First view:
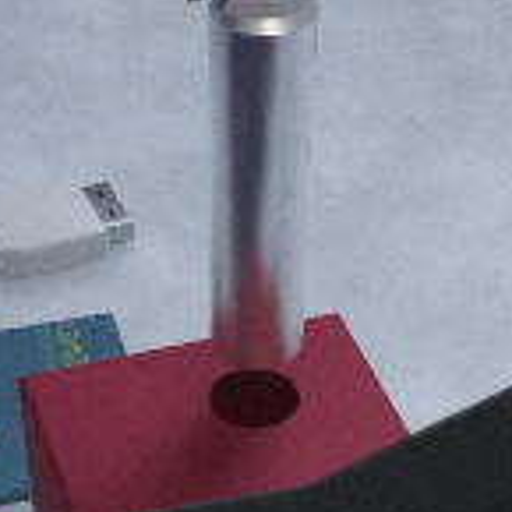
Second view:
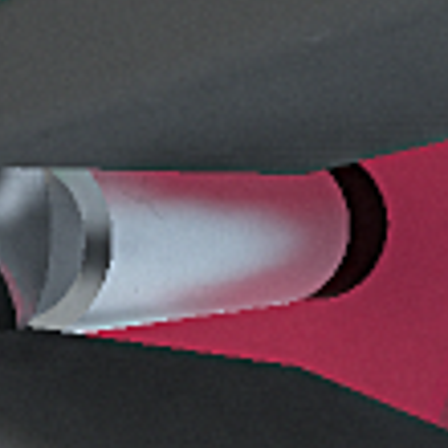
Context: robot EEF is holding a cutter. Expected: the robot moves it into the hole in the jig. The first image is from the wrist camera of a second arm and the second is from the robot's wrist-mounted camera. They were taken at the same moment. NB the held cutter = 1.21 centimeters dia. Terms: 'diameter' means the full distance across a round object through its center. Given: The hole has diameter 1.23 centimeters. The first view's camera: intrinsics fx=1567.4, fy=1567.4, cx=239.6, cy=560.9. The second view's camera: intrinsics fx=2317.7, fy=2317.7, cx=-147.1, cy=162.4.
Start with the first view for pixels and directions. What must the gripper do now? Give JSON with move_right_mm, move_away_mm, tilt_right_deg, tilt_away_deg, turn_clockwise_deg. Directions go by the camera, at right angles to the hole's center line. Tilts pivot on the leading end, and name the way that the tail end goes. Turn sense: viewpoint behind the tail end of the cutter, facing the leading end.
{"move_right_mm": 0.0, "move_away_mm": 0.0, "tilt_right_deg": 0, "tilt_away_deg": 0, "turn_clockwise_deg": 0}
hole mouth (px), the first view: [254, 397]
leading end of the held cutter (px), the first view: [255, 346]
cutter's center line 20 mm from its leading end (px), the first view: [258, 217]
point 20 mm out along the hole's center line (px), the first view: [257, 276]
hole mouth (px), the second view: [312, 223]
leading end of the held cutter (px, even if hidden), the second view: [276, 225]
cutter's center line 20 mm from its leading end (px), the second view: [183, 230]
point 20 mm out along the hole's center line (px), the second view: [226, 227]
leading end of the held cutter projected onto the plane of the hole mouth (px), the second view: [312, 223]
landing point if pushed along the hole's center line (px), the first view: [254, 397]
